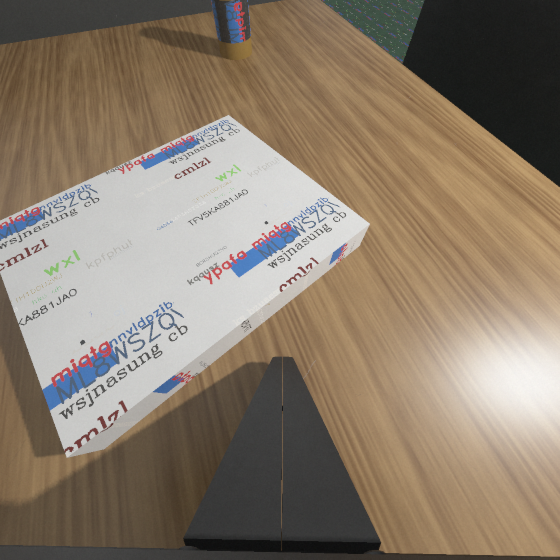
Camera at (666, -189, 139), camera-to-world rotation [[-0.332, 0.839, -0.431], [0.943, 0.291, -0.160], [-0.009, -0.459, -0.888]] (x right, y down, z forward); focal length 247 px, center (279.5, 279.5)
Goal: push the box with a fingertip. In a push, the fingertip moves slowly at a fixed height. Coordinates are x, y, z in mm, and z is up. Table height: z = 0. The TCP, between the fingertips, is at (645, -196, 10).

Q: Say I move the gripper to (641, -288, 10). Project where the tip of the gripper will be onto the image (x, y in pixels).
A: (132, 297)

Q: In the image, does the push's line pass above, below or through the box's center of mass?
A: Below it

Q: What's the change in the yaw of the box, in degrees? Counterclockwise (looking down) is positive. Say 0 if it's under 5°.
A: -26
